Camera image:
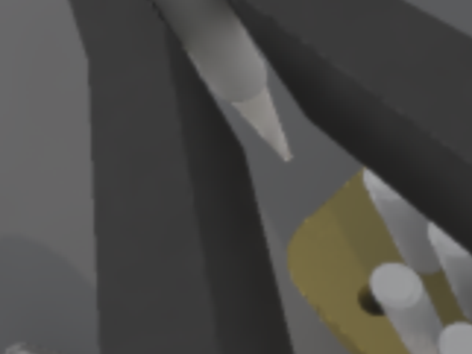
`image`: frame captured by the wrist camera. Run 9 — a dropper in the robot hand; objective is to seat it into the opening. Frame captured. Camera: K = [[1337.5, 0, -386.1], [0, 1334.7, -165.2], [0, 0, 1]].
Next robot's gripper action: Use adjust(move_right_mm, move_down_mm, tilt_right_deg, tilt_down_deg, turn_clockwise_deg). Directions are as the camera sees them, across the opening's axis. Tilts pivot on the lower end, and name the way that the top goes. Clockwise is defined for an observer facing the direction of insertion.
adjust(0.2, 0.2, 0, 0, 0)

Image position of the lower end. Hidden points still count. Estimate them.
(287, 156)

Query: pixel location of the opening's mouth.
(375, 299)

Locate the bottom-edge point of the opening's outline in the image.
(381, 316)

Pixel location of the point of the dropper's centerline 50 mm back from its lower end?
(205, 23)

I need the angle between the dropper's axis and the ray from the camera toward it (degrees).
20°

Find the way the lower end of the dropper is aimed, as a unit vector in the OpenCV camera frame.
[0.54, 0.48, 0.69]

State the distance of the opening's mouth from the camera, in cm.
30.1 cm

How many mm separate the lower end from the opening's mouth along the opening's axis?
Can't tell exactly from nearly end-on: roughly 60 to 91 mm. A side view would help.

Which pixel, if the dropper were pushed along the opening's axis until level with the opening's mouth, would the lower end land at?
(374, 298)
